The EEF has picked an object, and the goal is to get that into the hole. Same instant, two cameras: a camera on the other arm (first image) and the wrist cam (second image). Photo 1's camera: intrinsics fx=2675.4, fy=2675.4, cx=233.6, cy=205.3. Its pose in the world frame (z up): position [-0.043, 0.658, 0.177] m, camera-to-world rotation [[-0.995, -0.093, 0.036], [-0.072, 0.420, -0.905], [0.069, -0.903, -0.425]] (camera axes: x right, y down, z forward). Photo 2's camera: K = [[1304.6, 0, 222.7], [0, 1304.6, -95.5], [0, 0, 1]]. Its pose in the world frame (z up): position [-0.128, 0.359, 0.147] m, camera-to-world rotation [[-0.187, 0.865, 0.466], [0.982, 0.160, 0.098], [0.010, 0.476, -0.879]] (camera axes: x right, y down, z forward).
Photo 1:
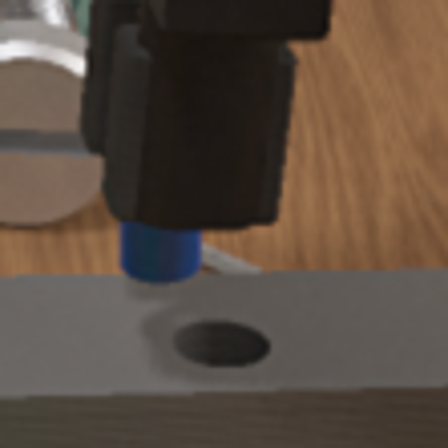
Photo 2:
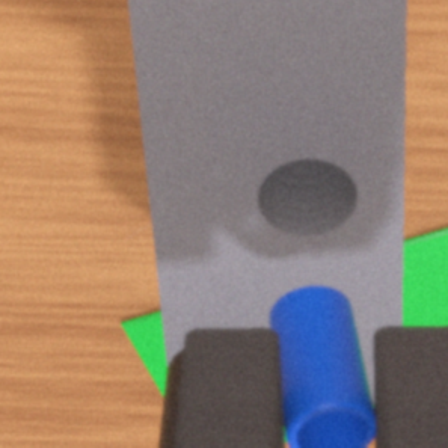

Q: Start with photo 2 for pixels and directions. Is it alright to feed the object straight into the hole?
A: No. Swing the object's back end 4 degrees left and 4 degrees towards the camera, pivoting on its tip. Shift the object 0.9 mm right and 7.6 mm towards the camera. Then guide it straight in.
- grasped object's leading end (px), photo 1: [159, 262]
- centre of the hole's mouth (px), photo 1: [221, 343]
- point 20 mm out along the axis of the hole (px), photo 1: [233, 185]
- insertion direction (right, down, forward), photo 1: [-0.07, 0.90, 0.42]
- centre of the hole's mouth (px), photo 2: [307, 198]
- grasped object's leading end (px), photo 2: [310, 315]
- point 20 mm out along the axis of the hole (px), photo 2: [320, 332]
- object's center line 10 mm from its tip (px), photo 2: [324, 391]
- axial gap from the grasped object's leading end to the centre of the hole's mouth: 10.3 mm
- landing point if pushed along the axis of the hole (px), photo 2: [304, 248]
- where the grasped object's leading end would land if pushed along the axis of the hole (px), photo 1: [154, 343]

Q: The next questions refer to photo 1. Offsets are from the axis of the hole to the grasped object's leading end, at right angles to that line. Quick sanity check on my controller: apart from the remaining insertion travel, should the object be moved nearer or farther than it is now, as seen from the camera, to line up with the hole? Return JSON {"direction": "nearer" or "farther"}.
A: {"direction": "farther"}

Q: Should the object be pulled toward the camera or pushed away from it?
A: pushed
